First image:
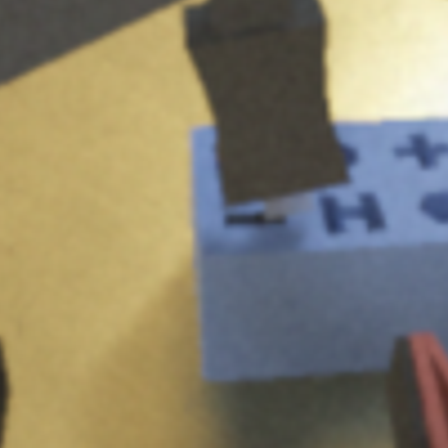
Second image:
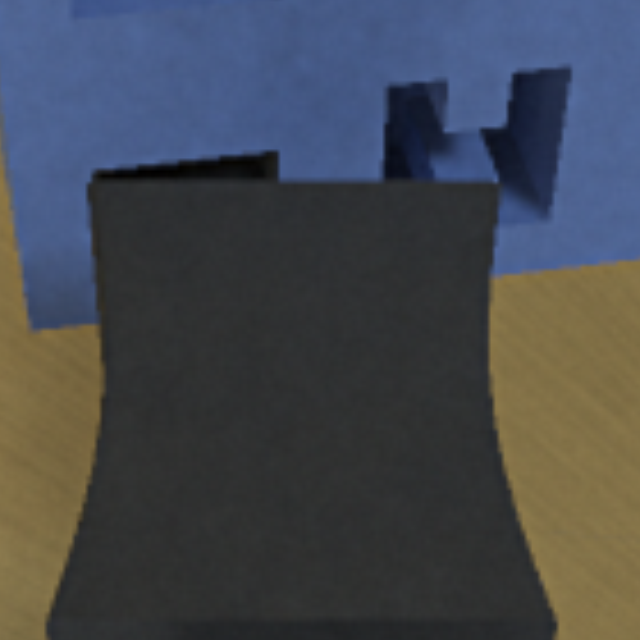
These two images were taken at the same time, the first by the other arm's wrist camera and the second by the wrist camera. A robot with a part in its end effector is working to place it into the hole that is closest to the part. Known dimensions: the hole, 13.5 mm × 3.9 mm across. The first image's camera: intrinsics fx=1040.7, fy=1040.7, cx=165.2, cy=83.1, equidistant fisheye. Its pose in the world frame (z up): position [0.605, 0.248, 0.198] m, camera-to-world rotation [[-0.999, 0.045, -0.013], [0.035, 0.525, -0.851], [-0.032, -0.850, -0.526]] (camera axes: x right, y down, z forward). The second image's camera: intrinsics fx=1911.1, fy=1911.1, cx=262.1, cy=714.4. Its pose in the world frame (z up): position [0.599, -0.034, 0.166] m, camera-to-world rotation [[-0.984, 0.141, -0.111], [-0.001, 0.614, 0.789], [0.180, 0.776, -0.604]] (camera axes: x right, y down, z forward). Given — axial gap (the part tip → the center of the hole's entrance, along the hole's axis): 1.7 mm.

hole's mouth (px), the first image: [255, 218]
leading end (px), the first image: [289, 212]
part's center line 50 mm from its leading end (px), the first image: [254, 27]
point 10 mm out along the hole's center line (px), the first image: [256, 185]
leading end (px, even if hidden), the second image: [291, 194]
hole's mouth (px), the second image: [185, 188]
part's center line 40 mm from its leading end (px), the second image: [296, 565]
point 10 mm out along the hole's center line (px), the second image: [206, 269]
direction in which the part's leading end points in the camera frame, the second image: [0.00, -0.78, 0.63]
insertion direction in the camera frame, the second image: [-0.18, -0.78, 0.60]
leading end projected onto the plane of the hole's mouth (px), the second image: [286, 180]
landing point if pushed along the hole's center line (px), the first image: [289, 217]
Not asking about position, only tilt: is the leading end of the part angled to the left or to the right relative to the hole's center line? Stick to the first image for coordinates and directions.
right
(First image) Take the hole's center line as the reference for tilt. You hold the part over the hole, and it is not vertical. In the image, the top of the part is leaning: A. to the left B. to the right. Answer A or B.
A
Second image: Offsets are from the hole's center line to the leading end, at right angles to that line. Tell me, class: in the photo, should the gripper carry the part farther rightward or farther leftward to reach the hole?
It should carry it farther leftward.
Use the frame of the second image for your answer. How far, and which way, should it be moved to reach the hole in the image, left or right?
7.8 mm left
